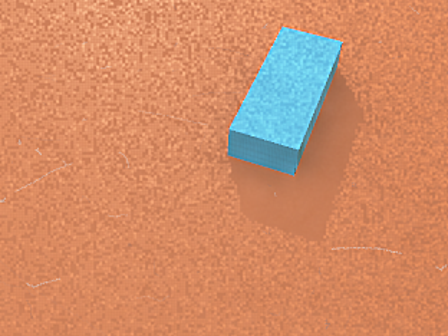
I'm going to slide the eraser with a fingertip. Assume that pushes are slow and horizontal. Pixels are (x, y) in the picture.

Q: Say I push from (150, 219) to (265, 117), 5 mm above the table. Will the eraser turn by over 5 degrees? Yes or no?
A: No
